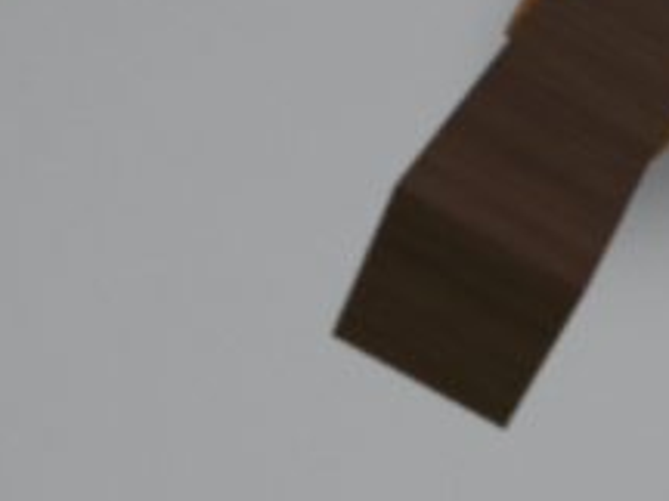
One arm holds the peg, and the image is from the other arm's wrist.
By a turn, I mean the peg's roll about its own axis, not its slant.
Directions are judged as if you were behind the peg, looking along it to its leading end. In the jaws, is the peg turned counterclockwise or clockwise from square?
clockwise
